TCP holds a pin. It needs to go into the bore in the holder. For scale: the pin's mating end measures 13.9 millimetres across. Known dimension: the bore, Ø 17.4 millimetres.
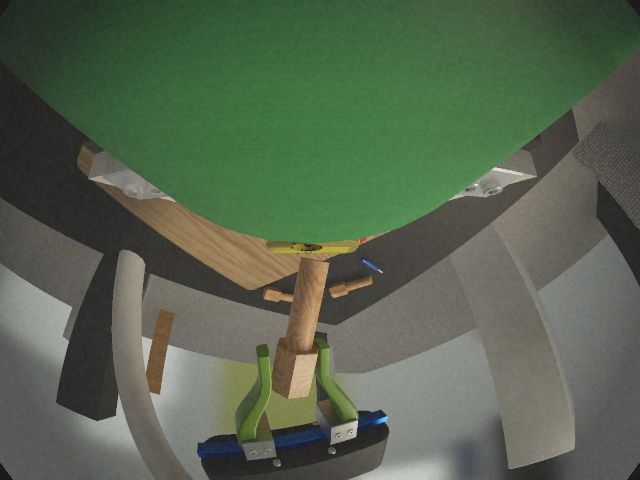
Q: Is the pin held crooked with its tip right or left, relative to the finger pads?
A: right
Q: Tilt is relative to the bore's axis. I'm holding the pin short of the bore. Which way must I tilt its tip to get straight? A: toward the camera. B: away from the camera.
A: B
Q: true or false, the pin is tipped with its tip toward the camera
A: true
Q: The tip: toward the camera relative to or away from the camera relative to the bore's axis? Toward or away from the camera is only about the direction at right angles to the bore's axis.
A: toward
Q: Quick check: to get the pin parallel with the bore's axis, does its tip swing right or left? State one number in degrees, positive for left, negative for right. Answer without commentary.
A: +12
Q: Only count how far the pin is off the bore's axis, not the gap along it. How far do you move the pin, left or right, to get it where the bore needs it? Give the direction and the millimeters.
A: 4.3 mm left
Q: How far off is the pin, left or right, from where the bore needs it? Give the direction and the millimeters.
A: 4.3 mm right
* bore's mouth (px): x=306, y=247
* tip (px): x=315, y=260
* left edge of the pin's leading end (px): x=300, y=257
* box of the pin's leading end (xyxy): [300, 257, 329, 262]
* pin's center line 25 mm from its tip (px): x=305, y=310
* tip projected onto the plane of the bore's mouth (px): x=314, y=241
